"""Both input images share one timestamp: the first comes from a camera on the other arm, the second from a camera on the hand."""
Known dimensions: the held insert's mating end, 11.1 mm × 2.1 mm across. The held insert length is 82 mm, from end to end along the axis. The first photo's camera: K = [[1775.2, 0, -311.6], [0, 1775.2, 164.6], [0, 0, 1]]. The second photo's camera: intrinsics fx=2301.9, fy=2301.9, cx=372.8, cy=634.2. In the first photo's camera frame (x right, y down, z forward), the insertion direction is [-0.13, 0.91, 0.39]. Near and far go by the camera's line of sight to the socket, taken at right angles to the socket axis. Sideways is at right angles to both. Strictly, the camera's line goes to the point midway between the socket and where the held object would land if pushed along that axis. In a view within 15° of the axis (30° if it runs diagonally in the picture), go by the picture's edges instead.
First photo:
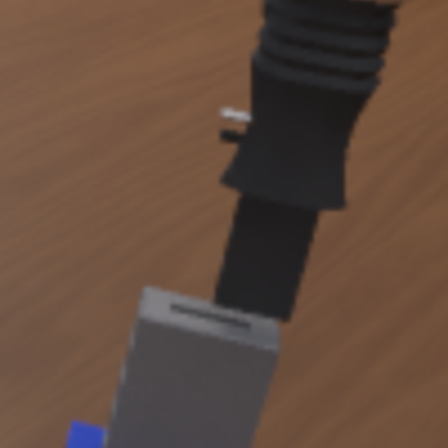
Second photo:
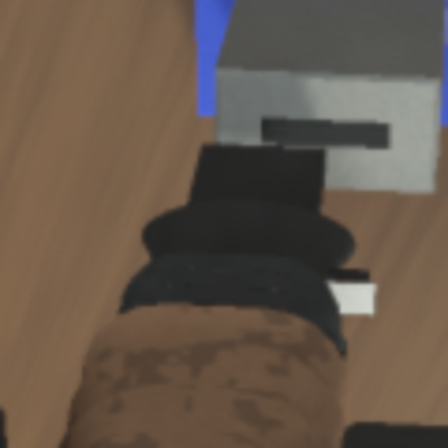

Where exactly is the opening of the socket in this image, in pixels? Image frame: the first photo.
(210, 316)
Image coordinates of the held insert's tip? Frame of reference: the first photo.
(250, 311)
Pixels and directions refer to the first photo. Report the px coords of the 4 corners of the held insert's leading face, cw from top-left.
(214, 300), (287, 316), (287, 322), (213, 306)
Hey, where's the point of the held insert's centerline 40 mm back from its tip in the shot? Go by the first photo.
(318, 56)
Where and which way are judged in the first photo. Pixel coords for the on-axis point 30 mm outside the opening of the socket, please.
(264, 127)
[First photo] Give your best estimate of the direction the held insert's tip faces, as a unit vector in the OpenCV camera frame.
[-0.10, 0.90, 0.42]
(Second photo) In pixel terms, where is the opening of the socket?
(325, 133)
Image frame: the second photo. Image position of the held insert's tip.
(264, 156)
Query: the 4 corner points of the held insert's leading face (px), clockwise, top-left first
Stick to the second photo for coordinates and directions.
(205, 143), (323, 148), (323, 169), (205, 164)
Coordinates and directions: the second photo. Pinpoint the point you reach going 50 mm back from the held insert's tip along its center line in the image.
(217, 414)
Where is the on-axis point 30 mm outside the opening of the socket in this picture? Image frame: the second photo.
(298, 284)
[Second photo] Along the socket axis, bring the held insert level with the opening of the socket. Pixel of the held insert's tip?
(265, 149)
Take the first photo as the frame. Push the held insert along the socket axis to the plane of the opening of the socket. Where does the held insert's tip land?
(247, 320)
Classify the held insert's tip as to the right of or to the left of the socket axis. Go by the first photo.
Right
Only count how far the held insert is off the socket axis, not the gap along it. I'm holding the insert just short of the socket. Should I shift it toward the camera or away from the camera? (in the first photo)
I should shift it toward the camera.
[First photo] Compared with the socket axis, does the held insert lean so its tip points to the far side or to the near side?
Far side
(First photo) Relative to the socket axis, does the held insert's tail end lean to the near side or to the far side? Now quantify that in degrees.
Near side, 2.4 deg
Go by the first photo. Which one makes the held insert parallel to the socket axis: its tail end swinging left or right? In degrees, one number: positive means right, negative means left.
1.3
